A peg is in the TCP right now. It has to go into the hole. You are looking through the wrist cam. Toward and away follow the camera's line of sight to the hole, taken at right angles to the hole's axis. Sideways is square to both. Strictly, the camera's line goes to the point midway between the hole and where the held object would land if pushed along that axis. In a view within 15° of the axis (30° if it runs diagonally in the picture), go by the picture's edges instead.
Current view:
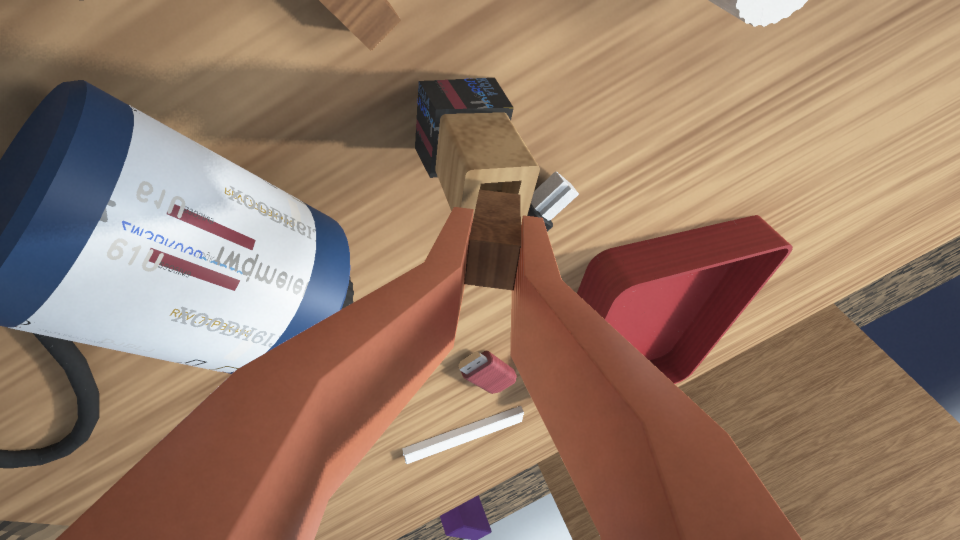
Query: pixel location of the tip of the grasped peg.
(497, 210)
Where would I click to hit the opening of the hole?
(497, 199)
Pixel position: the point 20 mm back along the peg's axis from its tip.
(494, 244)
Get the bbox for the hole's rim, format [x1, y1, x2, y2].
[474, 180, 521, 217]
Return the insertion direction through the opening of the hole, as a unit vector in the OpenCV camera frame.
[-0.29, -0.73, 0.62]
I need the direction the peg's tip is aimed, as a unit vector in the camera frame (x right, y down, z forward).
[0.07, -0.48, 0.88]
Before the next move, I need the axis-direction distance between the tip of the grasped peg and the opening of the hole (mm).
4
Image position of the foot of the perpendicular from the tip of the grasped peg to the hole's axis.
(503, 210)
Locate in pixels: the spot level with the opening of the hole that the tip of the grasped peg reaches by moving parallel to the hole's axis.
(491, 199)
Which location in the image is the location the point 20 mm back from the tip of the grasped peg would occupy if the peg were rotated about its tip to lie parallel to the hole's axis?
(524, 267)
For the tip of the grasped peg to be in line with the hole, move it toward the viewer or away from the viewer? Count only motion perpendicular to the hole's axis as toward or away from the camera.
Away
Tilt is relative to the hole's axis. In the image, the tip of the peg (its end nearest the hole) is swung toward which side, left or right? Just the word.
right
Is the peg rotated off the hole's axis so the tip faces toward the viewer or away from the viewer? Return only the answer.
Away
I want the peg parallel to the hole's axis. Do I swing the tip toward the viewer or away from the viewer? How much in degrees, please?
28 deg toward
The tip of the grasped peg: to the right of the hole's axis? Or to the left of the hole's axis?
Left
